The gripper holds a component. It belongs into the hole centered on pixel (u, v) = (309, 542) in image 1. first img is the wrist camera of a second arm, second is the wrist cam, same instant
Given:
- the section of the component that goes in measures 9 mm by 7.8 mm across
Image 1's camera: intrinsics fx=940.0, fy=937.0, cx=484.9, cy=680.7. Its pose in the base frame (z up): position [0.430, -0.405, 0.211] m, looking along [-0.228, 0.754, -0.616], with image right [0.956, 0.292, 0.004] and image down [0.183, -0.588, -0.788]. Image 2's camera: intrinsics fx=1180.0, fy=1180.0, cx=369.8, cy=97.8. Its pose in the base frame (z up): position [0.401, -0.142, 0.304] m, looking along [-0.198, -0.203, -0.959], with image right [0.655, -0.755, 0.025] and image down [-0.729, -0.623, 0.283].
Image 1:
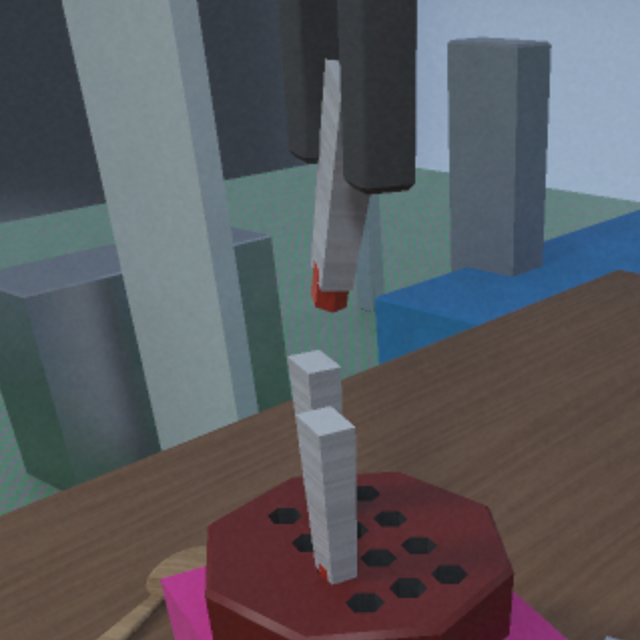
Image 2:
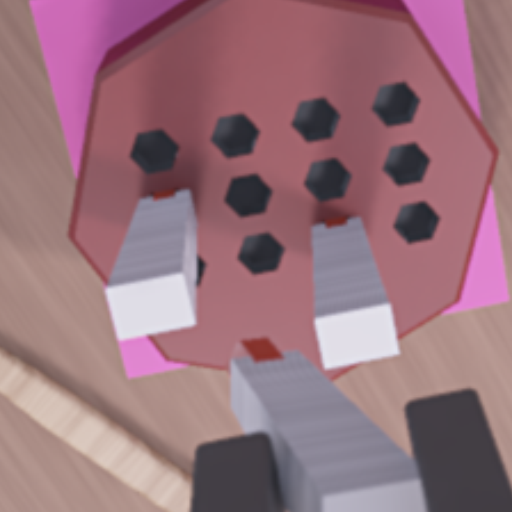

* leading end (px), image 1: (328, 302)
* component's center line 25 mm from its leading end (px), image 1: (341, 202)
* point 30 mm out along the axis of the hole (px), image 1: (300, 446)
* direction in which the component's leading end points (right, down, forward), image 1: [-0.24, 0.57, 0.79]
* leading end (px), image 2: (252, 362)
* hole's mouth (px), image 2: (261, 253)
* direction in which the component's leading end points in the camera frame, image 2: [-0.37, -0.16, 0.92]
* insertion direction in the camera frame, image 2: [-0.10, -0.27, 0.96]
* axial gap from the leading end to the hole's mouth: 66 mm
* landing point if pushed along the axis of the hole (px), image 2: (252, 206)
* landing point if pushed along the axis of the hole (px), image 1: (343, 533)

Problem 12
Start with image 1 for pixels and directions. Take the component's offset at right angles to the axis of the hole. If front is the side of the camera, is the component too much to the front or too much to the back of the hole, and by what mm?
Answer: Too much to the back, 4 mm.

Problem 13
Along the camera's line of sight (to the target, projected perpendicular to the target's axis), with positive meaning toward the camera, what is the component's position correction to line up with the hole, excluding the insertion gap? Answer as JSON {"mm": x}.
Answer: {"mm": 4}

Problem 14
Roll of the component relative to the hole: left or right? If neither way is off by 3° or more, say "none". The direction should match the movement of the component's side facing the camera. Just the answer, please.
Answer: left

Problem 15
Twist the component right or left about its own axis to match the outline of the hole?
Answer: right

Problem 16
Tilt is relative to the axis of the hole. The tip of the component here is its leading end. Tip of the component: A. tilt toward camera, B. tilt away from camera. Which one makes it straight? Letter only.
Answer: A

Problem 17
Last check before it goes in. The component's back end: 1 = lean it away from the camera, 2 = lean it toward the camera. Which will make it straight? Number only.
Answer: 1

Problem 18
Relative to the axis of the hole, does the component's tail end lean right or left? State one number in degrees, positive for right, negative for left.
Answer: 9.3

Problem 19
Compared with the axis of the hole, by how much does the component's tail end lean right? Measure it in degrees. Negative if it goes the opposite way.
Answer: 9.3
